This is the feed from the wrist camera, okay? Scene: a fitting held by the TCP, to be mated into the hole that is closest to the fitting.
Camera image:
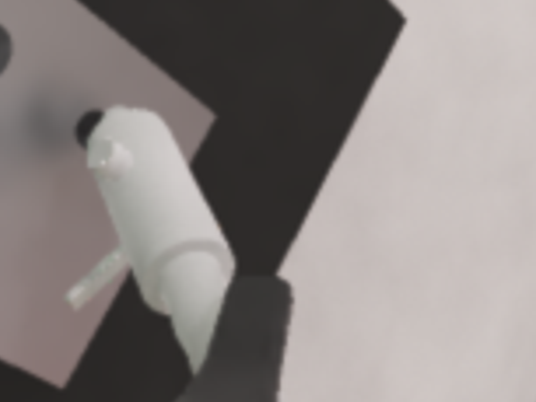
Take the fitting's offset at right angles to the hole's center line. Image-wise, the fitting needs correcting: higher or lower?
Lower
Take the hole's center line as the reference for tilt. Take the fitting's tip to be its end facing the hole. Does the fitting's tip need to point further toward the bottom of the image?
Yes
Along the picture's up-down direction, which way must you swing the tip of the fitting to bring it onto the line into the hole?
Downward
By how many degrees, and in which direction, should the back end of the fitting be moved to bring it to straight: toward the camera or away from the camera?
12°, away from the camera
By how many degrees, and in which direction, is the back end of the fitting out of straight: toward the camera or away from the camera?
12°, toward the camera
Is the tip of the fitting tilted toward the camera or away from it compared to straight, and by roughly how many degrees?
Away from the camera, 12°
